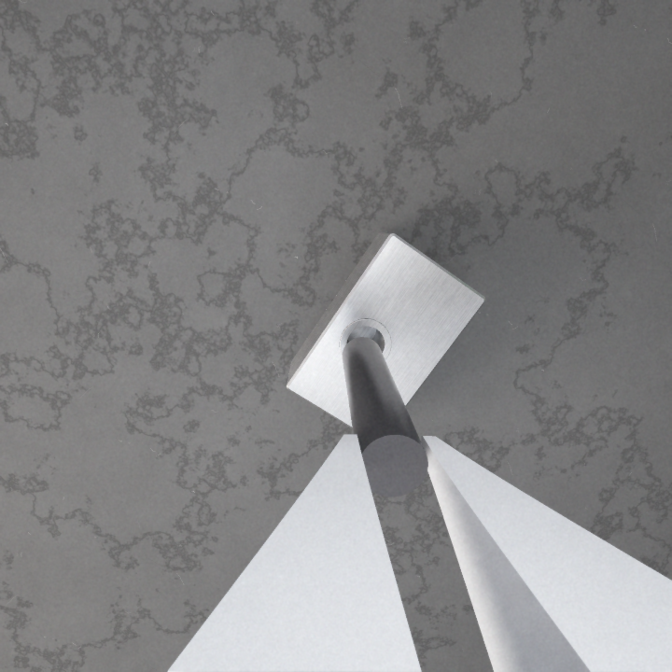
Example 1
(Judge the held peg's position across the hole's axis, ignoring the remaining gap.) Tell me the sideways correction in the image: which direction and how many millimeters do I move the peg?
Right, 4.2 mm
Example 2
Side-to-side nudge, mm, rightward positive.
4.2 mm
